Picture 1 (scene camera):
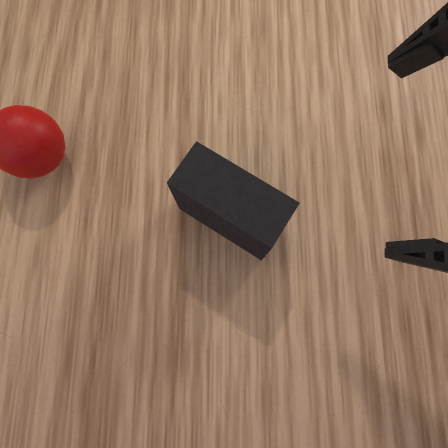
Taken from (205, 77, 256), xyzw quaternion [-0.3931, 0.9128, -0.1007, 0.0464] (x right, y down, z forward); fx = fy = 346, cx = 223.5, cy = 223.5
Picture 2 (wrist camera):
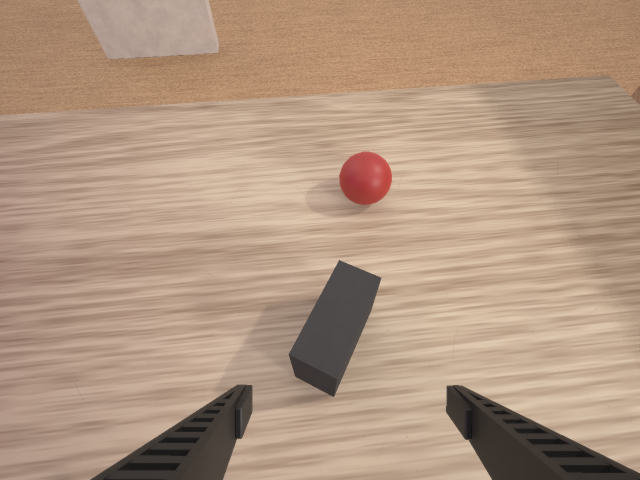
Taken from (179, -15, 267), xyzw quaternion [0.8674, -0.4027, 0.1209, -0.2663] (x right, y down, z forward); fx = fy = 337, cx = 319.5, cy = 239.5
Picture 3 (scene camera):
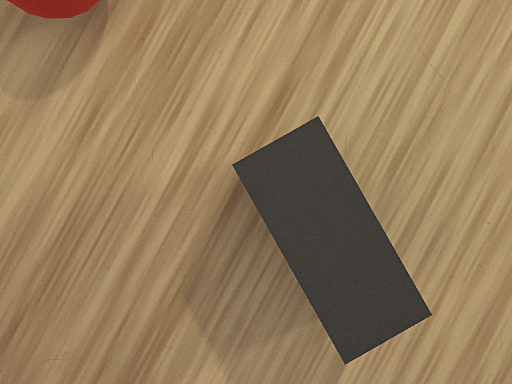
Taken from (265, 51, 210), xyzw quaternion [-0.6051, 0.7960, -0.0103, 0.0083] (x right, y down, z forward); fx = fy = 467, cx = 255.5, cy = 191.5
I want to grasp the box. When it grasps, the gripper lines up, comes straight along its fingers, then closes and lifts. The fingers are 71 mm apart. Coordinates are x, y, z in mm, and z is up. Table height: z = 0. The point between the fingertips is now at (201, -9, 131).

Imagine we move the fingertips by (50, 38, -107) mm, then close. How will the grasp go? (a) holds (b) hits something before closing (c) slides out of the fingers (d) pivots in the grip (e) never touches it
a

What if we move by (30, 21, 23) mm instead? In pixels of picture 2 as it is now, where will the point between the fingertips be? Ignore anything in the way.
(357, 280)

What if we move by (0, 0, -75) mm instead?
(340, 421)

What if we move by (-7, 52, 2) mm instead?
(237, 323)
